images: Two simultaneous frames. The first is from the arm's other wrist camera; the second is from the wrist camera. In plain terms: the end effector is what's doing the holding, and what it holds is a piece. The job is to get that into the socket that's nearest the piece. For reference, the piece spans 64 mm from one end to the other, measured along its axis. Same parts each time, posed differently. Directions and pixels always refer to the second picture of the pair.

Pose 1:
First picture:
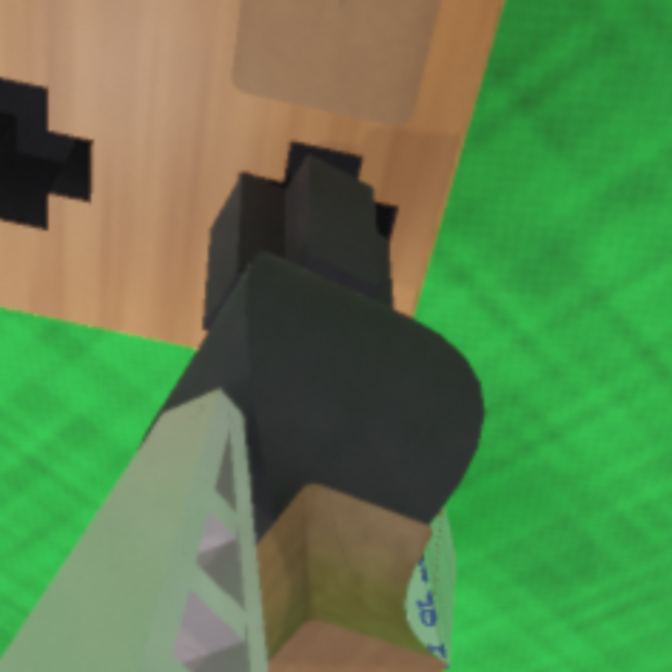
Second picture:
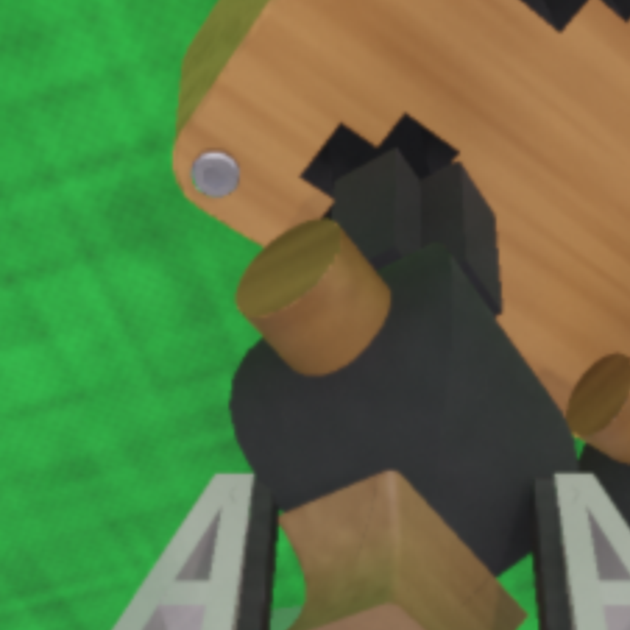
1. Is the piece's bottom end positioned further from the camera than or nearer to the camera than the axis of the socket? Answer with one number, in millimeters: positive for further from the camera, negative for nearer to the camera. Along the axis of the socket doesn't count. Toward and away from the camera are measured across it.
0.8
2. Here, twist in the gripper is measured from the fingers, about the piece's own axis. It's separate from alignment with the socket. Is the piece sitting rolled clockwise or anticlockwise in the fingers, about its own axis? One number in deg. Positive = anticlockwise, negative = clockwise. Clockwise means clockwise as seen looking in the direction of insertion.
32

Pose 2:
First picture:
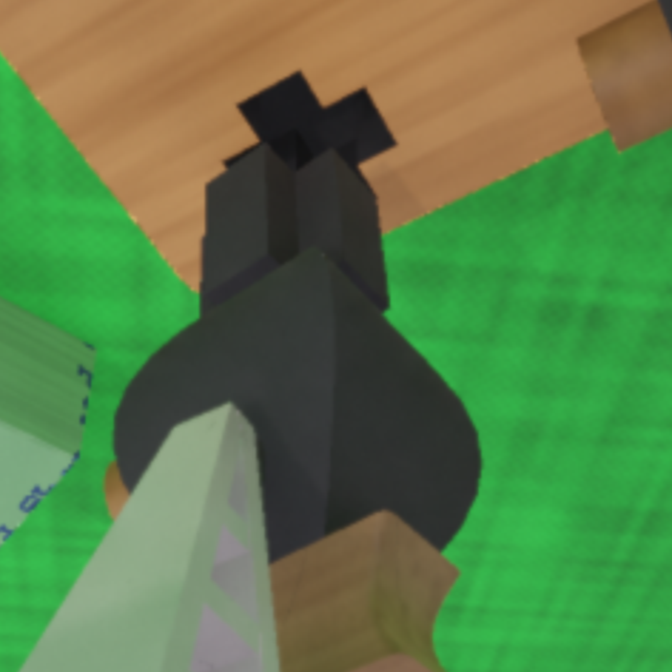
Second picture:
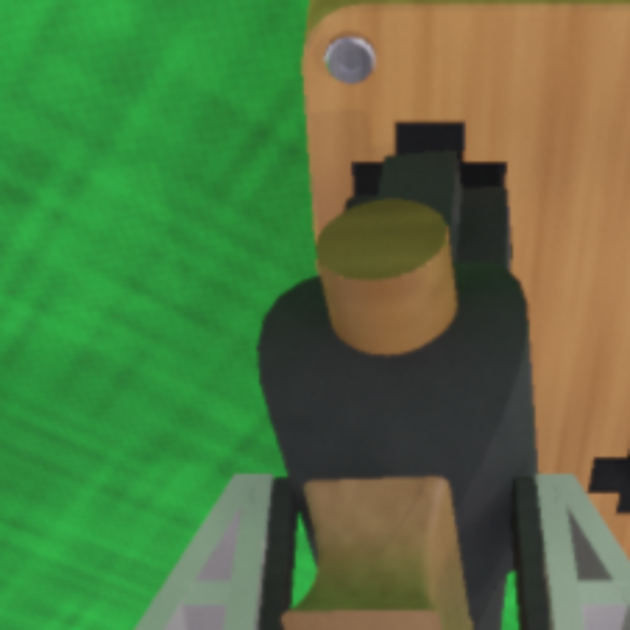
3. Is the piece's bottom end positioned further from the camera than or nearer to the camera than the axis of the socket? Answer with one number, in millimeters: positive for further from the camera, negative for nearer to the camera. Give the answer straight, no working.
-2.9
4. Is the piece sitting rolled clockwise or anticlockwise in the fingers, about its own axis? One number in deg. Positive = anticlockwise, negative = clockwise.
8
